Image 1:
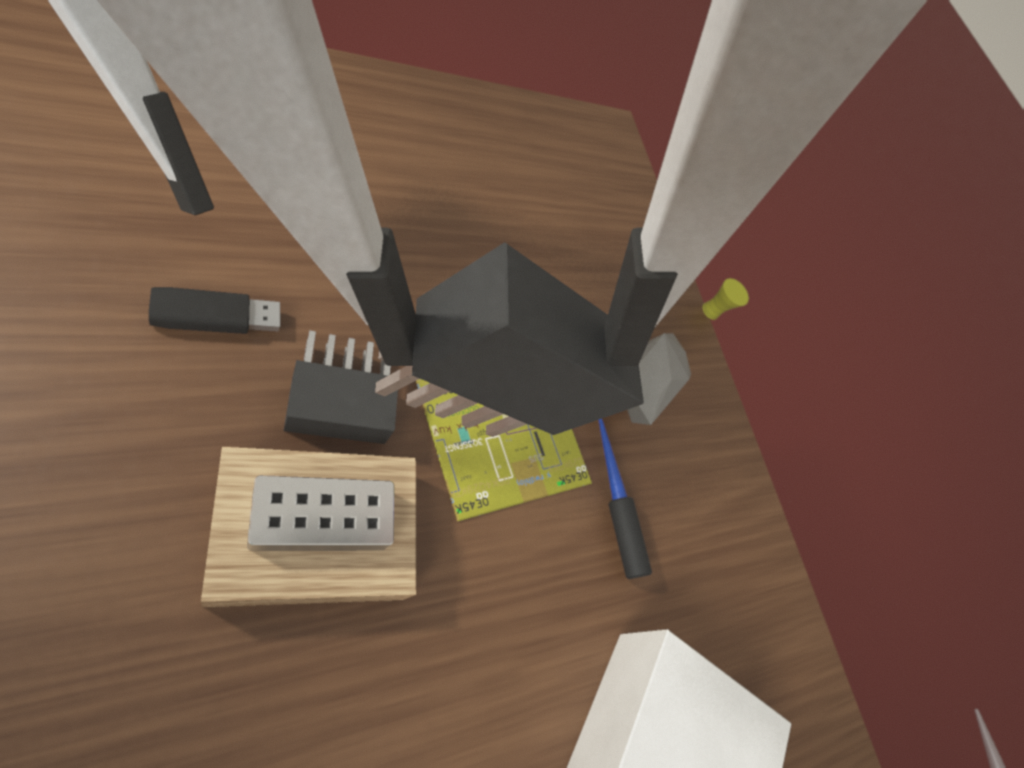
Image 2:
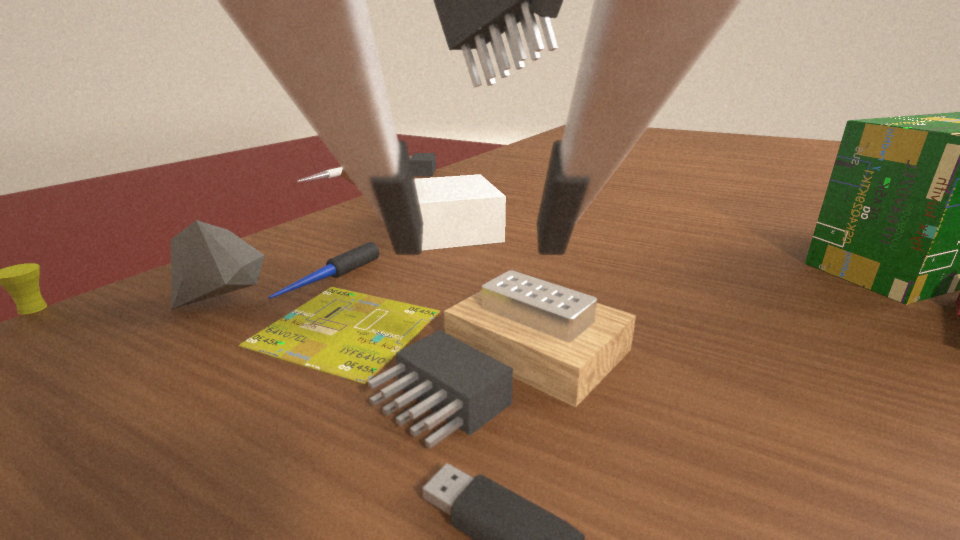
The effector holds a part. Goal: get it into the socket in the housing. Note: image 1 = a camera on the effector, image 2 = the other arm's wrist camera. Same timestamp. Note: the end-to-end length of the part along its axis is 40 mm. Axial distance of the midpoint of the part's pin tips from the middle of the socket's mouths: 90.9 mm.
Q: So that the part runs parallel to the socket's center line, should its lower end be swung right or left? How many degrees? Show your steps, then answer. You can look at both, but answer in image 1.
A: Lower end at (439, 396)
30 mm back along its center line: (540, 348)
If it were straight, that would be at (488, 333)
The difference has a component of 58.7 px right
At about 4.87 px/mm, that's 58.7 / 4.87 = 12.1 mm
Its back end leans asin(12.1 / 30) = 24° that way, so its lower end points left
So: 24° right
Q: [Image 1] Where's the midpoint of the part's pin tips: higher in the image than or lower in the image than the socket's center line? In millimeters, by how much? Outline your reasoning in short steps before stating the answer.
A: Lower end at (439, 396), socket at (326, 510)
Gap along the axis ≈ 90.9 mm
Pushed straight in, it lands at (362, 495)
Its miss has a component of 18.6 px up in the image
Scale that way ≈ 2.85 px/mm
Offset = 18.6 / 2.85 = 6.5 mm
So: 6.5 mm higher
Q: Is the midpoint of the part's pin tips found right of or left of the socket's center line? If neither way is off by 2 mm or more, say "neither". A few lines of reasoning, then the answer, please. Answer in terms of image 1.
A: Lower end at (439, 396), socket at (326, 510)
Gap along the axis ≈ 90.9 mm
Pushed straight in, it lands at (362, 495)
Its miss has a component of 34.3 px right
Scale that way ≈ 2.94 px/mm
Offset = 34.3 / 2.94 = 11.7 mm
So: Right
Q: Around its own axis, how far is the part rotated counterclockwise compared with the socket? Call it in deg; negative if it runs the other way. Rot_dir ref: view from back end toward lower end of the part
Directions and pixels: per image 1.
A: -4
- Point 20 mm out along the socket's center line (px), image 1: (335, 495)
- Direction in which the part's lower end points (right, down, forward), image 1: [-0.73, 0.32, 0.60]
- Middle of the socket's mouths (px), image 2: (537, 291)
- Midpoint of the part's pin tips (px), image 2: (513, 68)
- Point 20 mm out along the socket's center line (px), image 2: (540, 249)
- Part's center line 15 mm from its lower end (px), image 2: (501, 27)
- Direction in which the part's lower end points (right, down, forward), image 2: [0.31, 0.94, 0.14]
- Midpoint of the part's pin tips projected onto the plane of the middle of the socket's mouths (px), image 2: (508, 288)
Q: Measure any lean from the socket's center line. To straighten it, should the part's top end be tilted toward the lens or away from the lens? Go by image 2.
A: Toward the lens, 14 degrees.
